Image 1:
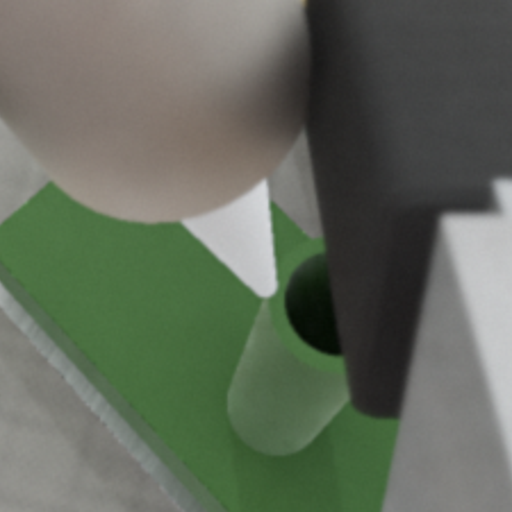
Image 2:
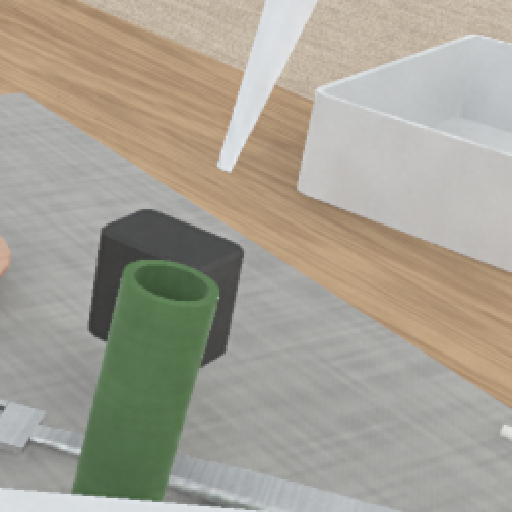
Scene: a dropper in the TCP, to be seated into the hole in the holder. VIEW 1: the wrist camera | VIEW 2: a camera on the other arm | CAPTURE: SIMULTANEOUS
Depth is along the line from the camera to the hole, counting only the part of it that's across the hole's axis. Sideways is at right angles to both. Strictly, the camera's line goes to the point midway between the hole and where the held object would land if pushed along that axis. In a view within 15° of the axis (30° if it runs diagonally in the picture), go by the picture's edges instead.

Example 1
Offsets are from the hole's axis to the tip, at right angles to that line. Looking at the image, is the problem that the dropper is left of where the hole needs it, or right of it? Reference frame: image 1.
It's left of it.
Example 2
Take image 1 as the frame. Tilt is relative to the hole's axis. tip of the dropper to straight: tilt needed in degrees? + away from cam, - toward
-6°
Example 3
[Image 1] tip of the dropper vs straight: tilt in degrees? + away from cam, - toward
+6°
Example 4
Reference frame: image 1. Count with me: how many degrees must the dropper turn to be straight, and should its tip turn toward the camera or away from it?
6 degrees, toward the camera.
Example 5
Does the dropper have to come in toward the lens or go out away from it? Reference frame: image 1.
out
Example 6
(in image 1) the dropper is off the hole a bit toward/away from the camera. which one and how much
toward, 7.0 mm
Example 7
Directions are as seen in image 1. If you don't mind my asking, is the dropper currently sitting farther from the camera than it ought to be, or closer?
closer
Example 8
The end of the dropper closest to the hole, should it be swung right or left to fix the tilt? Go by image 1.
It should be swung left.
